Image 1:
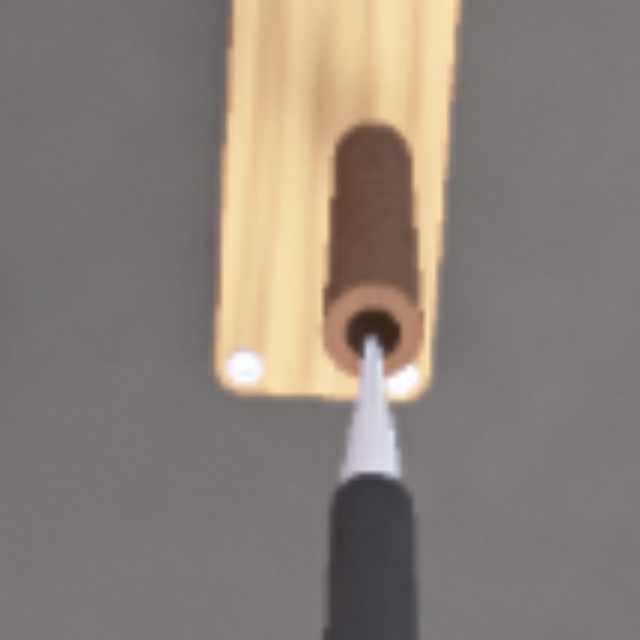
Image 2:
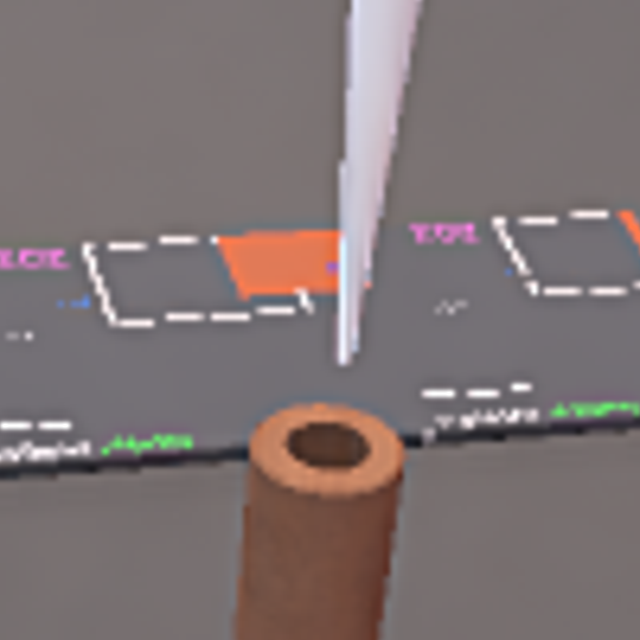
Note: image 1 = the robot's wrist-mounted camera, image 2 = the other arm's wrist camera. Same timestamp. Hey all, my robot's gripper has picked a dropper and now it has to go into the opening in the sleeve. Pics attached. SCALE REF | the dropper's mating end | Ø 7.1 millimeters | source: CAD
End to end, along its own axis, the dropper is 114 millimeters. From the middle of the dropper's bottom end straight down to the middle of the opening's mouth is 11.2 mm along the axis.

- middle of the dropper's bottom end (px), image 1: (372, 341)
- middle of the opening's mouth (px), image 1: (372, 333)
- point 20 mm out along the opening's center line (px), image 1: (372, 393)
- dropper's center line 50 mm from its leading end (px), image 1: (372, 523)
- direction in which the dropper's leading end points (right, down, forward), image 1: [0.00, -0.25, 0.97]
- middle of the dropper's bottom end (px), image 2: (343, 359)
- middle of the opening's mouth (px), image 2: (328, 446)
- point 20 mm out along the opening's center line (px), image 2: (351, 246)
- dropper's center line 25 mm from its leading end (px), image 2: (375, 85)
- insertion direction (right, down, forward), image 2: [-0.06, 0.69, 0.72]
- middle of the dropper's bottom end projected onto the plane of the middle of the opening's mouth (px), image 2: (331, 467)
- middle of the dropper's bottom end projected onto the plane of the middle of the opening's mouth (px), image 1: (372, 310)
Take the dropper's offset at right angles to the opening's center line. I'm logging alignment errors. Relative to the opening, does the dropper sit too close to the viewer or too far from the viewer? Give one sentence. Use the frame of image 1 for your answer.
It sits too close to the viewer.
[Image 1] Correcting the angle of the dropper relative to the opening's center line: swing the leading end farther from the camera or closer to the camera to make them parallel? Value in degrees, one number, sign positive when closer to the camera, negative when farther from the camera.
0
